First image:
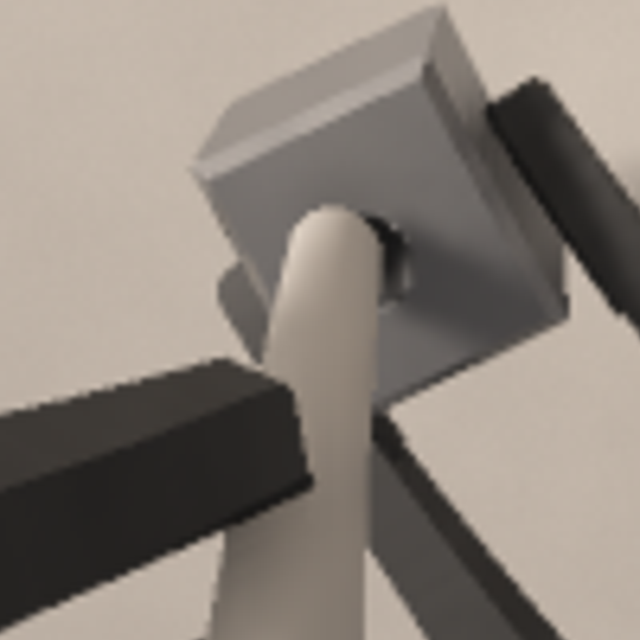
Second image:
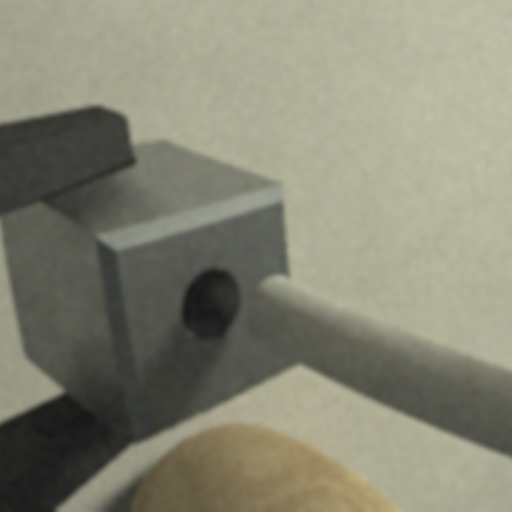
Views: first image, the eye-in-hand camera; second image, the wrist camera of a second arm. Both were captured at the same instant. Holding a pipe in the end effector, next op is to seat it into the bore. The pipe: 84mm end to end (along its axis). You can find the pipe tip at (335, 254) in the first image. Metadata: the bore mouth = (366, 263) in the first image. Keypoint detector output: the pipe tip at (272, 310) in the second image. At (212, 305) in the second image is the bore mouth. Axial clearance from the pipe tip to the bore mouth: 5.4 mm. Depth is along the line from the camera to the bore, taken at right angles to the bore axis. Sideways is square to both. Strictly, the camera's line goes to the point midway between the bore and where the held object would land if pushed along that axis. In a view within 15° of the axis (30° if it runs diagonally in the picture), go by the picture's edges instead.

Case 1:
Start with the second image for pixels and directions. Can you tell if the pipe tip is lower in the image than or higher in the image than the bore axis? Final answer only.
higher

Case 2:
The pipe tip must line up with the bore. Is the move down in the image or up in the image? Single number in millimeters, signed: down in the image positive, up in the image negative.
2.1

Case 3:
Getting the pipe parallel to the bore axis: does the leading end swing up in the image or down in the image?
down

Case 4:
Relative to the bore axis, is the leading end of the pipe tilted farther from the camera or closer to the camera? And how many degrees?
closer, 3°

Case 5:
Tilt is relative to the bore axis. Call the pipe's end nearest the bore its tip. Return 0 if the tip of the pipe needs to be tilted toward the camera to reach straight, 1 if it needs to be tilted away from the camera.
1

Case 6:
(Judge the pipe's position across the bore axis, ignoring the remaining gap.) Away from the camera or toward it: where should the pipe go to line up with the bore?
Toward it

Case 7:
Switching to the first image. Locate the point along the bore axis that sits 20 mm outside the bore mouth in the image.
(343, 358)

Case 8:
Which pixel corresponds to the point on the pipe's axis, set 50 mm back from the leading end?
(296, 539)

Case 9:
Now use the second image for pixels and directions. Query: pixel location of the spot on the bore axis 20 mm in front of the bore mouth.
(376, 379)

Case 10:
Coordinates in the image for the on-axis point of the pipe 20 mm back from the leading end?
(453, 392)

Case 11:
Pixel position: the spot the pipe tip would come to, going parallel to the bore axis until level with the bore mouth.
(233, 292)

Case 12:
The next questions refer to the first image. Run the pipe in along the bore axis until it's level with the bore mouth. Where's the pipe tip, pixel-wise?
(342, 232)

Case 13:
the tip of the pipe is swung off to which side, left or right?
left
